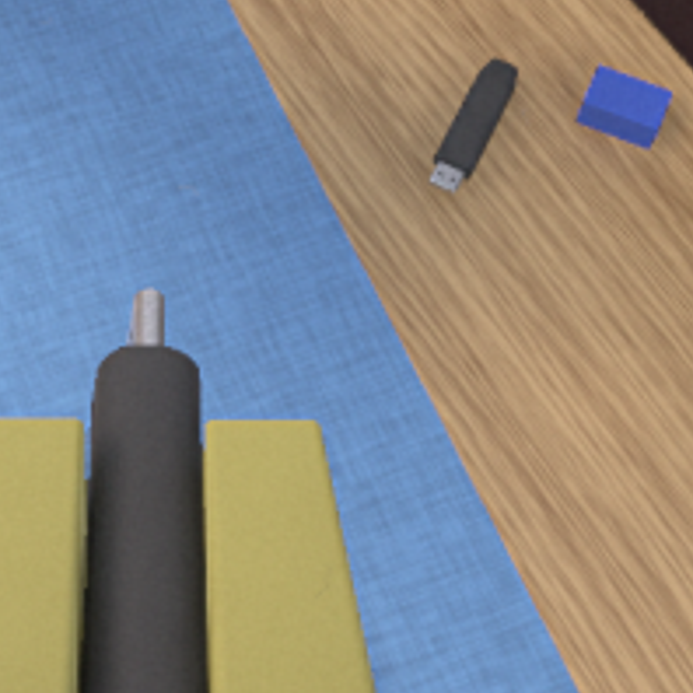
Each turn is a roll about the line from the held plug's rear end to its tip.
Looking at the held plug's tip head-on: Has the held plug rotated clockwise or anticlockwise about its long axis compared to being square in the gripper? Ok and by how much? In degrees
7° anticlockwise
